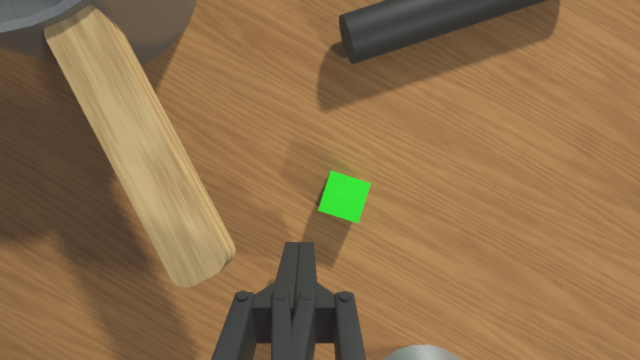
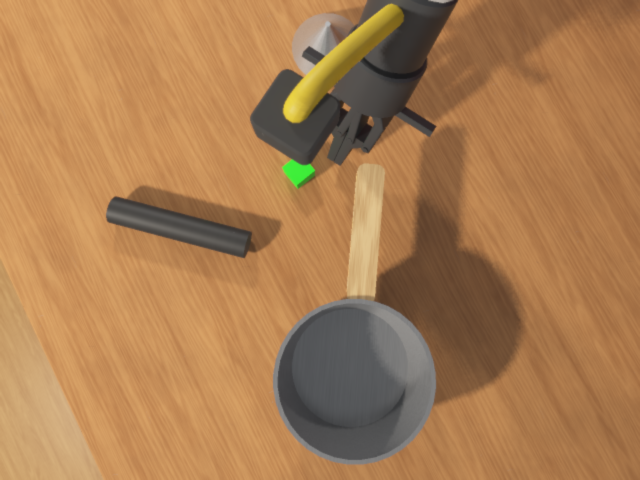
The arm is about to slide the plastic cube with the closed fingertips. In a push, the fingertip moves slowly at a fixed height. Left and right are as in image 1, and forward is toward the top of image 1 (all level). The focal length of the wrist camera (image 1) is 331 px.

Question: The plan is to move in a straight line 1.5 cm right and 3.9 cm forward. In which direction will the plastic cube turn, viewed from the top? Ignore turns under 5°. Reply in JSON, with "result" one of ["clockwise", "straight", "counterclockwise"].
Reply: {"result": "clockwise"}

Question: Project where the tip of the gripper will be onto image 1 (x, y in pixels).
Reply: [328, 181]

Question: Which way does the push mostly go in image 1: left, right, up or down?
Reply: up

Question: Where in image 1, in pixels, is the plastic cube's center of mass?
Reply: [343, 196]

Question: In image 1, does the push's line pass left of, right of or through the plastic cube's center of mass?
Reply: Left of it
